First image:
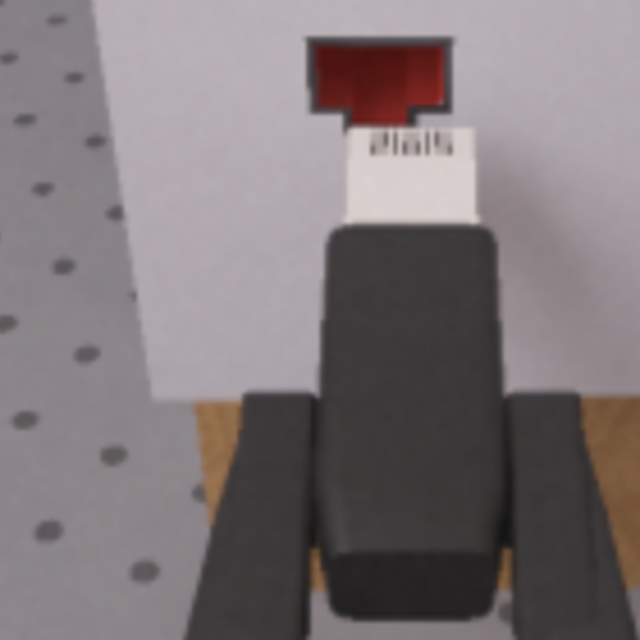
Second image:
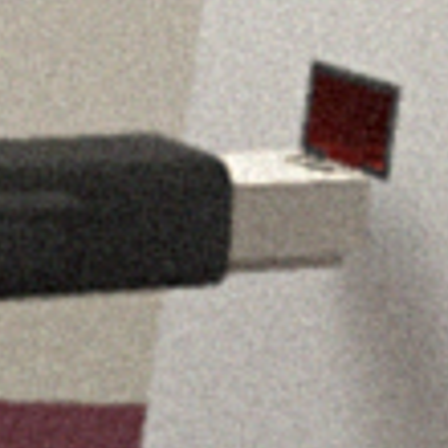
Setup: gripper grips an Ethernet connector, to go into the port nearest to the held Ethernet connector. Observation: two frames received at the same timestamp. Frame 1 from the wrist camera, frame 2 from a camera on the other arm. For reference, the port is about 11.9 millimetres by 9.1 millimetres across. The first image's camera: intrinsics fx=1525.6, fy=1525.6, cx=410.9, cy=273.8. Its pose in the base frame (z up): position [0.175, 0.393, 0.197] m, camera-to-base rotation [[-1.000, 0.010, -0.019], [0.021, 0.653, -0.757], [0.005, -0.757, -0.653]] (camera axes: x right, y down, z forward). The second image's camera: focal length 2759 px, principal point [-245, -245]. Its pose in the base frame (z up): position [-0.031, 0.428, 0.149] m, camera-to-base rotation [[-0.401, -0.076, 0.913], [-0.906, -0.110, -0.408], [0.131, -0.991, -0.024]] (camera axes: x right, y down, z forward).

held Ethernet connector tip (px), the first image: [411, 152]
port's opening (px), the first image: [379, 76]
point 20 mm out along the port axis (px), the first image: [381, 207]
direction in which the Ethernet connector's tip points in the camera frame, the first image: [0.00, -0.72, 0.69]
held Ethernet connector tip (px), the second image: [332, 199]
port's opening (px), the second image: [349, 119]
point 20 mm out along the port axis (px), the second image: [164, 106]
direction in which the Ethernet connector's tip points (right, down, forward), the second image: [0.92, 0.01, 0.38]
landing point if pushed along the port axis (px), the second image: [358, 201]
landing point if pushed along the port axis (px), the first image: [410, 135]
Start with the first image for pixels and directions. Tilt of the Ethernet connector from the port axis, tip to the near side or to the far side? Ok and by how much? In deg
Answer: near side, 6°
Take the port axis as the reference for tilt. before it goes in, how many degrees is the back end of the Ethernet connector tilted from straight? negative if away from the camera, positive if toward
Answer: -6°
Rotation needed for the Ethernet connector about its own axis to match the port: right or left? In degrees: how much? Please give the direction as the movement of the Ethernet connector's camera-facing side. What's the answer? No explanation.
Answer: 0°
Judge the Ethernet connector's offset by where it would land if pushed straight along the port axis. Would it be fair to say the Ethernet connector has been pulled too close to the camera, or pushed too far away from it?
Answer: pushed
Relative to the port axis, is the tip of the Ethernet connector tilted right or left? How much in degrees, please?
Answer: right, 1°
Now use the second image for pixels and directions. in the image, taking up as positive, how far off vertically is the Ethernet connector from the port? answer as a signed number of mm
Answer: -7.3 mm
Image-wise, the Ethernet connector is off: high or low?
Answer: Low
